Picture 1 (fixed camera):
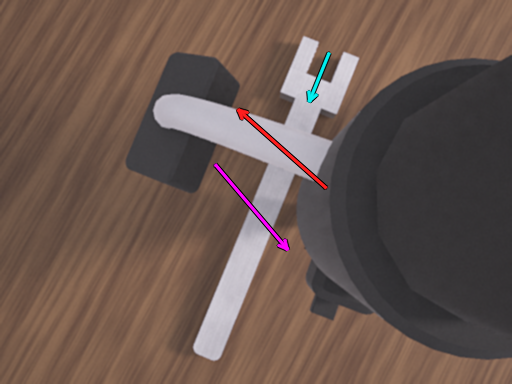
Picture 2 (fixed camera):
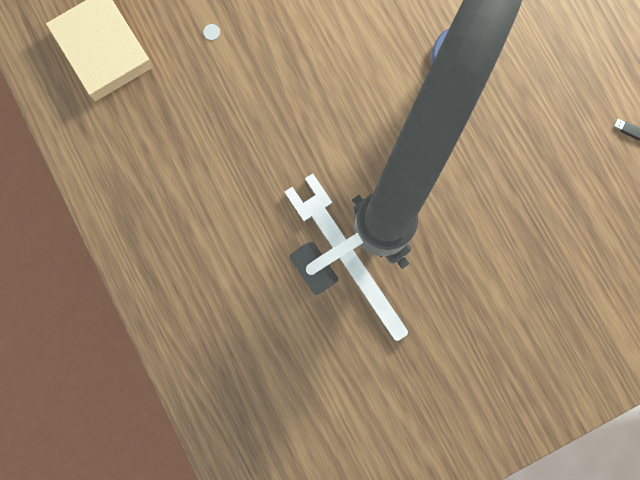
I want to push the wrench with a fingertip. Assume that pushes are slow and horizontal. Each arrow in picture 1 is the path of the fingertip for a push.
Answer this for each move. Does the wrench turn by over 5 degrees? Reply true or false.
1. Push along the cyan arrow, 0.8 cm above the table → false
